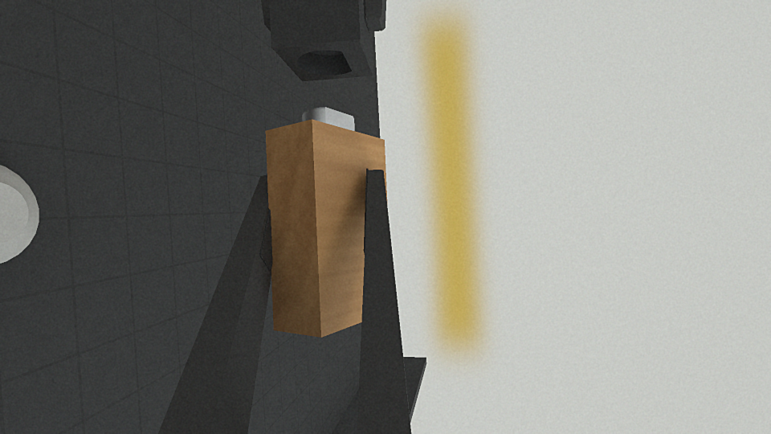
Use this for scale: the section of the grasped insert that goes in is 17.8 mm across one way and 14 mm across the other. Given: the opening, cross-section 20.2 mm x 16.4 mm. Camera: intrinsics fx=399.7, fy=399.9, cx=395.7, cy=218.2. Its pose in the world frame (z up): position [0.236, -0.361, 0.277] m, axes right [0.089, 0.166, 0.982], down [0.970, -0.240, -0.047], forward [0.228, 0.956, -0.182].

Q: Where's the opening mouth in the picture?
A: (328, 63)

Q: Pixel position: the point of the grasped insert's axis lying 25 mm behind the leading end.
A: (331, 188)

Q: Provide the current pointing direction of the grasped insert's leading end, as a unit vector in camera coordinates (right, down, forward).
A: [-0.05, -1.00, 0.02]

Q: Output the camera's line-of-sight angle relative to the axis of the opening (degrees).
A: 68

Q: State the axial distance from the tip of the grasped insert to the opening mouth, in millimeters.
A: 15.9

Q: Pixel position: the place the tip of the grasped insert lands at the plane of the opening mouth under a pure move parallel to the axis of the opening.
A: (326, 67)

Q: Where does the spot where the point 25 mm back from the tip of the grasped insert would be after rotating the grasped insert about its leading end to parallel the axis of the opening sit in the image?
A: (331, 188)

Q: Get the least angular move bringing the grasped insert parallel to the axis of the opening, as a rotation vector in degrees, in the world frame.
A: [0, 0, 0]

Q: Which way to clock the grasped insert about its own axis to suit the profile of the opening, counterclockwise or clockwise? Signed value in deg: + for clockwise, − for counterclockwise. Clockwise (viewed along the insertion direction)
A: 27

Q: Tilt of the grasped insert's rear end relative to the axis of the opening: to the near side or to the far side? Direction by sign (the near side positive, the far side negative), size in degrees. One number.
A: 0

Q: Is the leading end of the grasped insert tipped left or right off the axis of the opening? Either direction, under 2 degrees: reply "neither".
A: neither

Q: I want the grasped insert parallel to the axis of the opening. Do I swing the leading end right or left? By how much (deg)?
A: 0 degrees

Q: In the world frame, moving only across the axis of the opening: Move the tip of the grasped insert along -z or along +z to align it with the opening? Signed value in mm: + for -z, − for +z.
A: -1.8

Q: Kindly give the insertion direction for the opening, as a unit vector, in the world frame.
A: [-0.97, 0.25, 0.00]

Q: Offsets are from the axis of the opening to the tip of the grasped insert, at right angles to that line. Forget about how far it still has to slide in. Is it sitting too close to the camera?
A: No

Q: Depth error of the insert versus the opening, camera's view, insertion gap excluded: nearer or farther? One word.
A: farther

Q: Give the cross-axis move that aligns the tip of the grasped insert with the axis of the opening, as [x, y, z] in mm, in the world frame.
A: [-0.7, -2.8, 1.8]

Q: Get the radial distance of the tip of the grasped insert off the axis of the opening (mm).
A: 3.4
